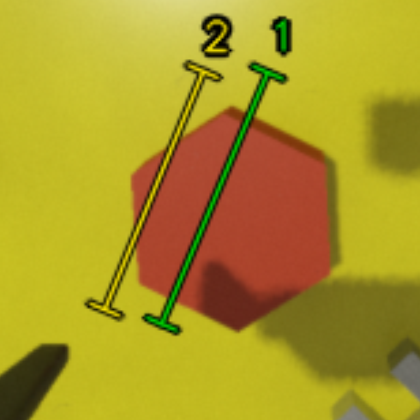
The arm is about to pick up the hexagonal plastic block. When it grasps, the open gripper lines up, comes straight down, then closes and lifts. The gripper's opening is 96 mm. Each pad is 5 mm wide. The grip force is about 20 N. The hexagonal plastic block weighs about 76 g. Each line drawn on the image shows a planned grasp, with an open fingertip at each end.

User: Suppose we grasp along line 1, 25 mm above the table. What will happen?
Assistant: The fingers miss it, and close on air.
